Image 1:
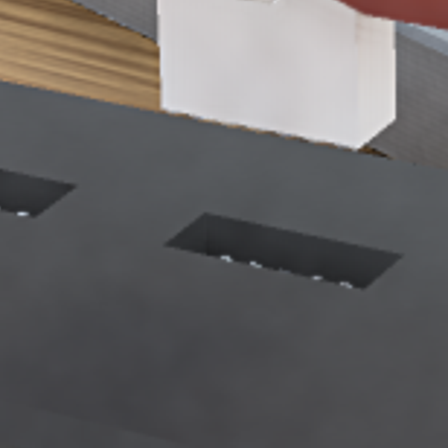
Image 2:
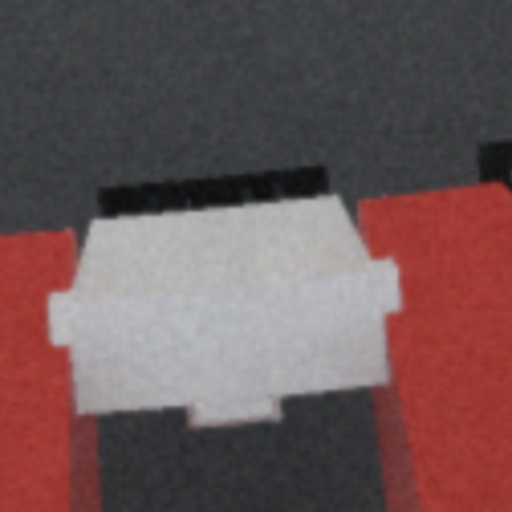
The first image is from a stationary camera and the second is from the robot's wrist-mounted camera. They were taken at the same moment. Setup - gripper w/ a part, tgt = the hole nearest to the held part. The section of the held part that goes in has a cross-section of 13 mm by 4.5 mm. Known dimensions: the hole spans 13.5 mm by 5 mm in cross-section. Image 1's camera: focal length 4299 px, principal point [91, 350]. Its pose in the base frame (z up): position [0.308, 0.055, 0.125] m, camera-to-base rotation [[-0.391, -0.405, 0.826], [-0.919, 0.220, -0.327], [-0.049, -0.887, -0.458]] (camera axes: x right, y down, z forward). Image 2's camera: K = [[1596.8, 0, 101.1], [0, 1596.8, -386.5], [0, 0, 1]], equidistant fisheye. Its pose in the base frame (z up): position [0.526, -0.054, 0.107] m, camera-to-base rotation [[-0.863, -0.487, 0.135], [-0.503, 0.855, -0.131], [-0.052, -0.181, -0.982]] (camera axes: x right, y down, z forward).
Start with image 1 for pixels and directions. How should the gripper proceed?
It's lined up and straight, so push it straight in.
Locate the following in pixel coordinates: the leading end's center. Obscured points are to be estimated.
[278, 118]
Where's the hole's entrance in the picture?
[282, 250]
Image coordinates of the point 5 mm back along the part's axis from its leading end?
[276, 38]
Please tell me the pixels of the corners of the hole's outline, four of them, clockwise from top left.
[162, 245], [204, 212], [404, 255], [364, 289]
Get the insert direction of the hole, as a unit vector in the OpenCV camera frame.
[0.05, 0.89, 0.46]
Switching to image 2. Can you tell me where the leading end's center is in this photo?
[218, 248]
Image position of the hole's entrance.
[216, 218]
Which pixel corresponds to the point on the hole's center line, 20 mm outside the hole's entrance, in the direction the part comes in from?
[223, 300]
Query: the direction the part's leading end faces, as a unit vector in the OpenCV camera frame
[0.05, 0.18, 0.98]
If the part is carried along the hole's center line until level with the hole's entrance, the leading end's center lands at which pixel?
[216, 218]
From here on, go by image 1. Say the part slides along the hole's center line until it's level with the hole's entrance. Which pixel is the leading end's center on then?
[282, 250]
